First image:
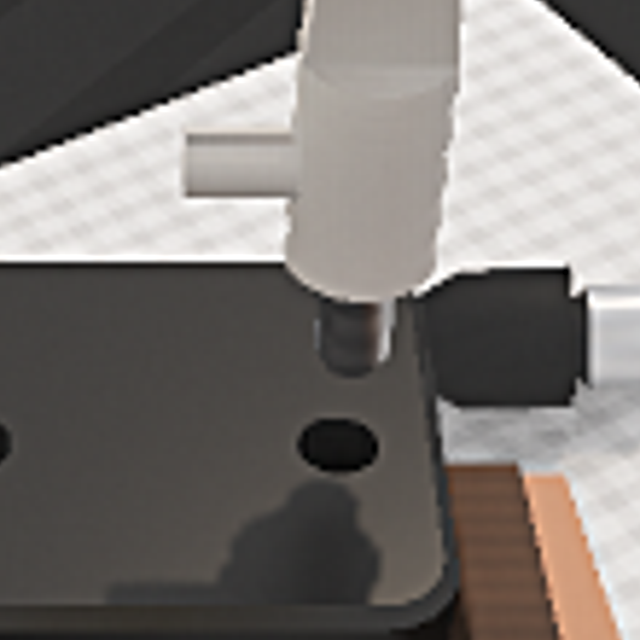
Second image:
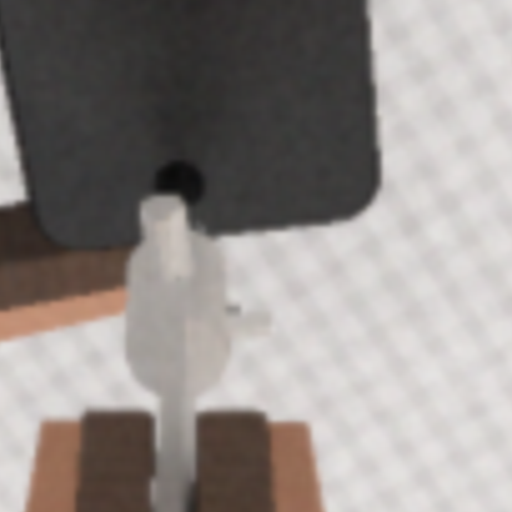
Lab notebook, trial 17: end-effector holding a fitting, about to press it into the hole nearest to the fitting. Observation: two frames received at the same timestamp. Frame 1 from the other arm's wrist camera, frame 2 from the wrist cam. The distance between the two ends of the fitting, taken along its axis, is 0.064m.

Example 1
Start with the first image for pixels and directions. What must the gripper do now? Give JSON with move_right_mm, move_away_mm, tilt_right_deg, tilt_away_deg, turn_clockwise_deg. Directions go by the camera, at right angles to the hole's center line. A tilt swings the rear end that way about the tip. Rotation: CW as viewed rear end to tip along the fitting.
{"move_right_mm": -0.3, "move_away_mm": 0.0, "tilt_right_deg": 0, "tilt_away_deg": 0, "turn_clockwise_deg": 0}
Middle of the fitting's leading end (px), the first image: (349, 361)
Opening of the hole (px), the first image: (338, 445)
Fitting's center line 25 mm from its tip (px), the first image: (378, 62)
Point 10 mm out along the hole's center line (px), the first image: (348, 341)
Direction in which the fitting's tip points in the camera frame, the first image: [-0.01, 0.69, 0.72]
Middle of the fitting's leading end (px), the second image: (178, 224)
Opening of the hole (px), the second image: (178, 185)
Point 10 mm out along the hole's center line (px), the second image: (179, 231)
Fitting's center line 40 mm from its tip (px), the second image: (176, 448)
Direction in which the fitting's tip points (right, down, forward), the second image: [0.00, -0.60, 0.80]
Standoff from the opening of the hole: 8.2 mm
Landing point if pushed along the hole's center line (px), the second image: (178, 187)
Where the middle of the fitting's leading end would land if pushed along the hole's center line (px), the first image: (341, 445)
